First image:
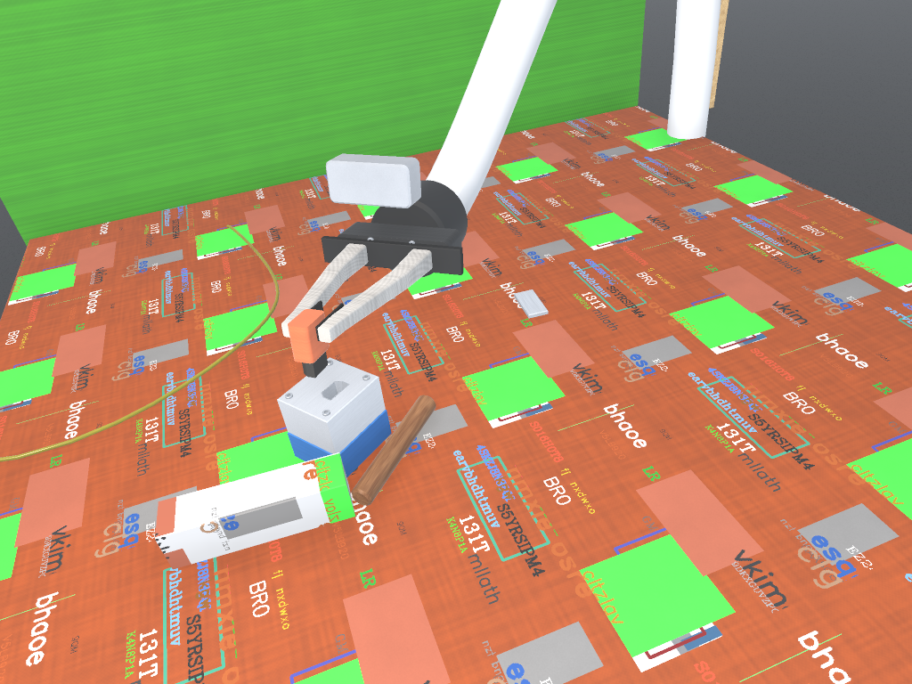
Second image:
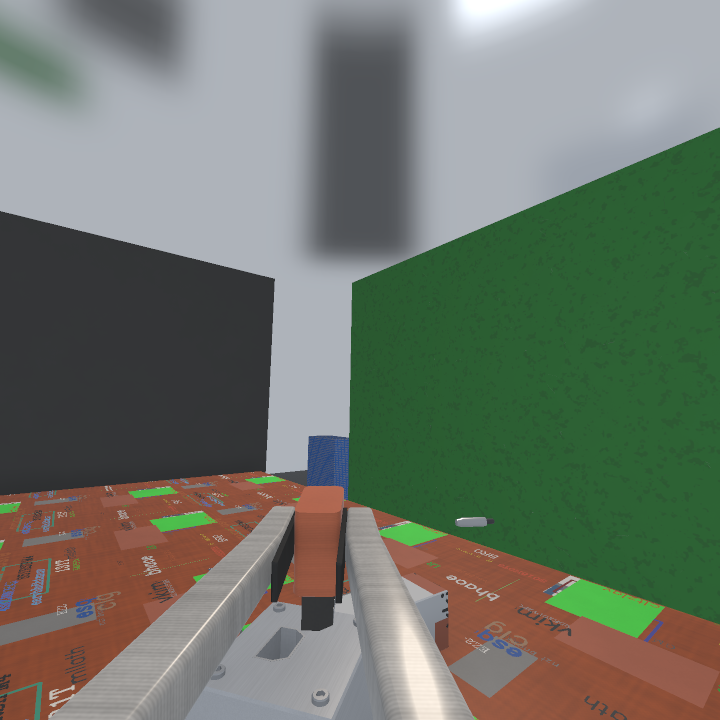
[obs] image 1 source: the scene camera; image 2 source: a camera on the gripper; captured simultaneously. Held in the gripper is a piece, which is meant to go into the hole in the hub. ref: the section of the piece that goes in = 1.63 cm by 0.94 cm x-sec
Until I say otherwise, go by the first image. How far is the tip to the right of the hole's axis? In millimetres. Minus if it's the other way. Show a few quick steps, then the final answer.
Tip at (315, 370), hole at (333, 389)
Gap along the axis ≈ 11.0 mm
Pushed straight in, it lands at (319, 383)
Its miss has a component of 12.8 px to the left
Scale that way ≈ 1.61 px/mm
Offset = 12.8 / 1.61 = 8.0 mm
=> -8.0
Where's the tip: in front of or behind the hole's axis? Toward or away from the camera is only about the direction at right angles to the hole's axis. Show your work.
The first image: tip at (315, 370), hole at (333, 389)
The second image: tip at (319, 612), hole at (282, 643)
Let g be the gap along the axis, d the offset away from the first image's camera, and s the offset to the right in the first image
s ≈ -7.9 mm
In the first image it looks 14.7 mm out along the axis: 0.78 g + 0.62 d + 0.01 s = 14.7
In the second image it looks 7.0 mm out along the axis: 0.87 g - 0.44 d - 0.22 s = 7.0
Solving: g = 11.1 mm, d = 9.9 mm
=> Behind
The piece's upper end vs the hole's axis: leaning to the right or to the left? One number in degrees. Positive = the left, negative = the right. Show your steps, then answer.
Tip at (315, 370)
30 mm back along its center line: (307, 328)
If it were straight, that would be at (304, 331)
The difference has a component of 4.2 px to the right
At about 1.7 px/mm, that's 4.2 / 1.7 = 2.5 mm
Its upper end leans asin(2.5 / 30) = 5° that way, so its tip points to the left
=> -5
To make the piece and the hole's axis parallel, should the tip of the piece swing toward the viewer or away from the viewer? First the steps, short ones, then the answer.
If it were straight, the piece would be seen about 53° from end-on
It's seen about 60° from end-on
Its upper end leans 60 - 53 = 7° away from the viewer, so its tip points toward the viewer
=> Away
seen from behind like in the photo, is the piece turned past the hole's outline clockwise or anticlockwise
anticlockwise
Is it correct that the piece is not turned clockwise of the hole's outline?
Yes
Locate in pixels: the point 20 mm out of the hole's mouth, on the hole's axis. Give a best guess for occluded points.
(327, 364)
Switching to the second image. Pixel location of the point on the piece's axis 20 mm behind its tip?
(320, 550)
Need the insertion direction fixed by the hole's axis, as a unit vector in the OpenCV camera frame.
[-0.02, 0.99, -0.13]
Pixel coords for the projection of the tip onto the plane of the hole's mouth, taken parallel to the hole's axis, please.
(318, 650)
